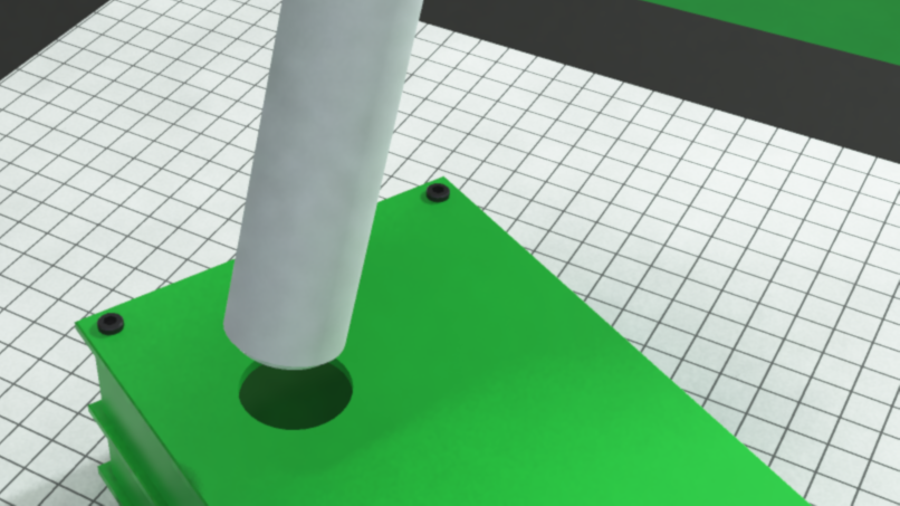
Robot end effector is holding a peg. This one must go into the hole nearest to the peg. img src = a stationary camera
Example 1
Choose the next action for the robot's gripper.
Tilt the peg's rear end 12° to the left and 10° toward the viewer, pivoting on its lower end. Shift the peg 2 mm to the right and 12 mm away from the viewer. Then guide it straight in.
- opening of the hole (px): (295,387)
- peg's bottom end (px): (282,340)
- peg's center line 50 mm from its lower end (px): (335,80)
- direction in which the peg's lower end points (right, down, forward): [-0.20, 0.87, 0.45]
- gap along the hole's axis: 23 mm
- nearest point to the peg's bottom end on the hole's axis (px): (292,295)
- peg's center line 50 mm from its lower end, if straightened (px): (272,104)
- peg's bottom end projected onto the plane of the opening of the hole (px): (286,433)
